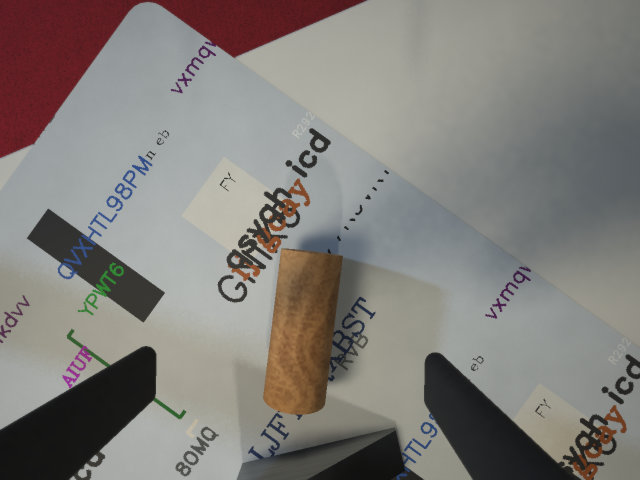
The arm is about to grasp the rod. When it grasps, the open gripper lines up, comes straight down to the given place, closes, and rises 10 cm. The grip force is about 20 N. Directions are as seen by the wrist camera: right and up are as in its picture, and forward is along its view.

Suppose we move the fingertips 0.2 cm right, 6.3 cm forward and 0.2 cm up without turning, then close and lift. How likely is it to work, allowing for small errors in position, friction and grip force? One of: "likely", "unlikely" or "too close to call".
too close to call
